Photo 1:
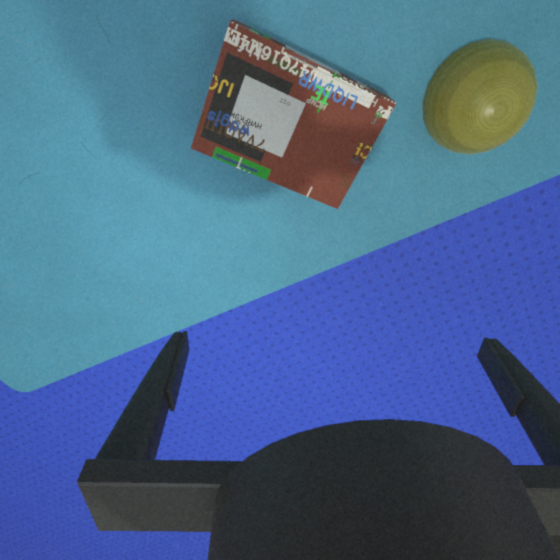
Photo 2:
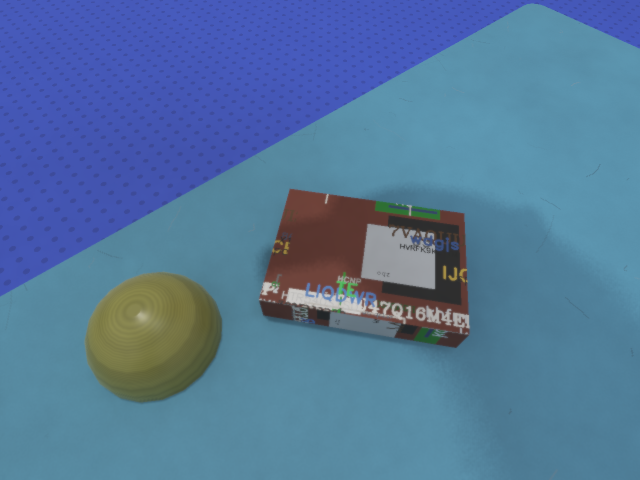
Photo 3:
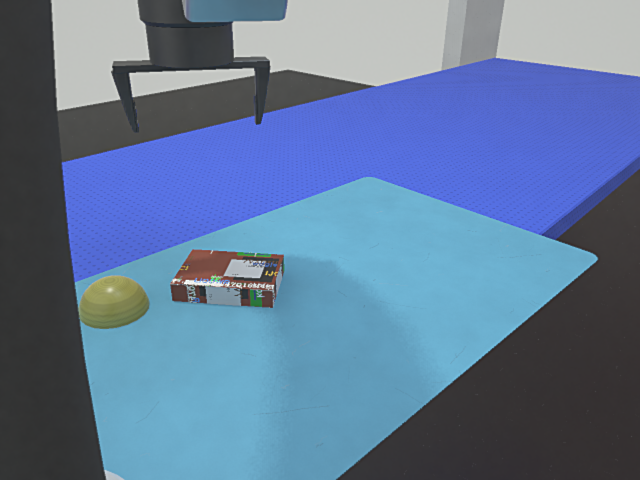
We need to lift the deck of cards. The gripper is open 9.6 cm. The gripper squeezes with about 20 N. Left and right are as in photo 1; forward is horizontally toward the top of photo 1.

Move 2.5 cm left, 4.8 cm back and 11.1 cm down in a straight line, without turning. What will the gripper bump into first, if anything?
Nothing
